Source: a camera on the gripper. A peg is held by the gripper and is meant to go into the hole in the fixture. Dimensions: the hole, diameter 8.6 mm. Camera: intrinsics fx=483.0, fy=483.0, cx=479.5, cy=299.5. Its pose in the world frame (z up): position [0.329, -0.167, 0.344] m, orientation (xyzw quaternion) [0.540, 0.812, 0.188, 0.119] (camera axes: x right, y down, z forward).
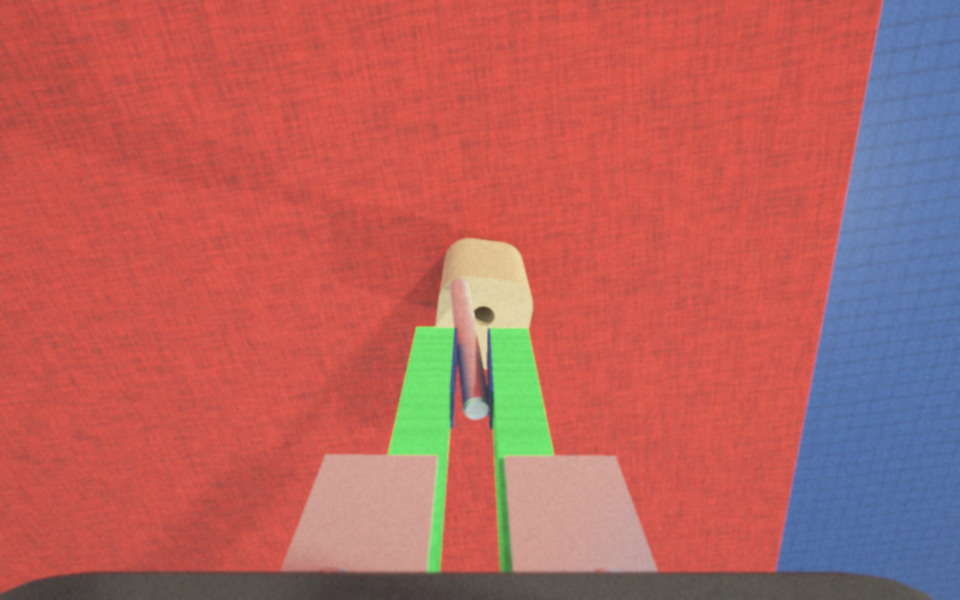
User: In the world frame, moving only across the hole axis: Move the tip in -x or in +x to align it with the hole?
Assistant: +x
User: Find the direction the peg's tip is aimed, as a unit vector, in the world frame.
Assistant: [-0.02, -0.11, -0.99]
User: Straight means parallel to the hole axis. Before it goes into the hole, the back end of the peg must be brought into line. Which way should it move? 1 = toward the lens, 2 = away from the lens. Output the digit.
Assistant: 1
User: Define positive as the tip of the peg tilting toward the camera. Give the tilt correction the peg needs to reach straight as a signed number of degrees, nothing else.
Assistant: -3
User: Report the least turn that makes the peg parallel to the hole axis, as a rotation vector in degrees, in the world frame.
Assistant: [6, -1, 0]
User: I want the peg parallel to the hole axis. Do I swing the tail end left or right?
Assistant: left
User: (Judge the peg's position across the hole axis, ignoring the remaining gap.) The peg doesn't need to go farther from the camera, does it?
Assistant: Yes, it does.
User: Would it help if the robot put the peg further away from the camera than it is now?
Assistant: Yes
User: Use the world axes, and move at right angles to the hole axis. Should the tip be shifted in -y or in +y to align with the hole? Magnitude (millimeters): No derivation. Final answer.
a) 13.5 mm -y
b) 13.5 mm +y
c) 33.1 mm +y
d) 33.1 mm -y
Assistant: b
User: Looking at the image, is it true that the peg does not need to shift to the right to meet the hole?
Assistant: No
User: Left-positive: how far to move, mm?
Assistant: -9.2 mm
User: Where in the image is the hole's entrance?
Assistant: (483, 316)
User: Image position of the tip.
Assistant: (458, 285)
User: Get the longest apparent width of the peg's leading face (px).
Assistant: 15
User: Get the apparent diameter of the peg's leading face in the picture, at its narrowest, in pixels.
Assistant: 14
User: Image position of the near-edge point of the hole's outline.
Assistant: (483, 306)
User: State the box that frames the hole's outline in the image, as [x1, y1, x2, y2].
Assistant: [471, 306, 494, 326]
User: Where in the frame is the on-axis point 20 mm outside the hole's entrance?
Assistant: (484, 343)
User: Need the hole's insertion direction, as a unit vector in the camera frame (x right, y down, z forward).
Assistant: [-0.01, -0.43, 0.90]
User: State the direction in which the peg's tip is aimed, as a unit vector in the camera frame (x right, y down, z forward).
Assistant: [-0.10, -0.48, 0.87]
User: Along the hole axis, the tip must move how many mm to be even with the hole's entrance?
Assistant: 1.5 mm
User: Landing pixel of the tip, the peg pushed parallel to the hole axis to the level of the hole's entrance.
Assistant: (459, 284)
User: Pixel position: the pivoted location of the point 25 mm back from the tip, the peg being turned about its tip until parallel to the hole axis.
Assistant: (456, 317)
